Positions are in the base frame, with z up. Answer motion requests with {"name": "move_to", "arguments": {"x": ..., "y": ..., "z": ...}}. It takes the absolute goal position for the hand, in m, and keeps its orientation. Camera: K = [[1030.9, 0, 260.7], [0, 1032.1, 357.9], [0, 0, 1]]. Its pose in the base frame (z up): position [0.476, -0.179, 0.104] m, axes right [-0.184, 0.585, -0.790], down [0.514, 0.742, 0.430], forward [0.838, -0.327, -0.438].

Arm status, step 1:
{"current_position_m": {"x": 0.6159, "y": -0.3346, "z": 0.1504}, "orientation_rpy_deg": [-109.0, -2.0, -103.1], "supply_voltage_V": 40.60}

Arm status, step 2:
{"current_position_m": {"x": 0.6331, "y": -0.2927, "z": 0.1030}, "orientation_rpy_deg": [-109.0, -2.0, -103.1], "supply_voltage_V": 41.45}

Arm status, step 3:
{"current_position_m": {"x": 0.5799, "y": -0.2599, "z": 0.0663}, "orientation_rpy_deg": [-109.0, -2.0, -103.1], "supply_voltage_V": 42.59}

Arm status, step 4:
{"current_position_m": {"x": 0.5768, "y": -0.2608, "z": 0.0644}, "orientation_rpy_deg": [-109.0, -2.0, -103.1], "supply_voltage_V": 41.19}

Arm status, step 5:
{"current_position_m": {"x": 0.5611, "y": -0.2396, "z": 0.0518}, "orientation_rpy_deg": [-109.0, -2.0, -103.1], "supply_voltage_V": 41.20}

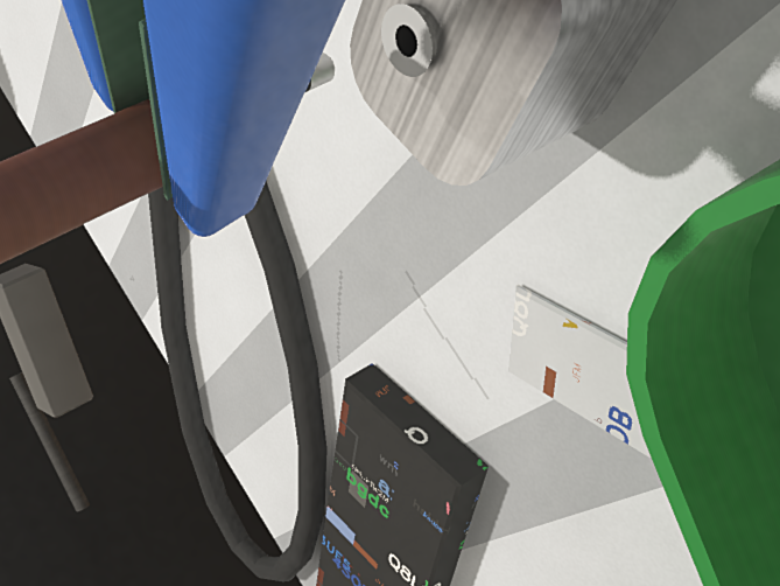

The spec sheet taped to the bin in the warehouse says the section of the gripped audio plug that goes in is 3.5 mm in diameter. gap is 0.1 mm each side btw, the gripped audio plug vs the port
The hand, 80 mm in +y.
{"name": "move_to", "arguments": {"x": 0.5611, "y": -0.1596, "z": 0.0518}}

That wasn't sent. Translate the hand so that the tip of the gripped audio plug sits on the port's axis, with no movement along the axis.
{"name": "move_to", "arguments": {"x": 0.5565, "y": -0.2353, "z": 0.0518}}

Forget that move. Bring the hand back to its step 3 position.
{"name": "move_to", "arguments": {"x": 0.5799, "y": -0.2599, "z": 0.0663}}

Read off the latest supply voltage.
41.20 V
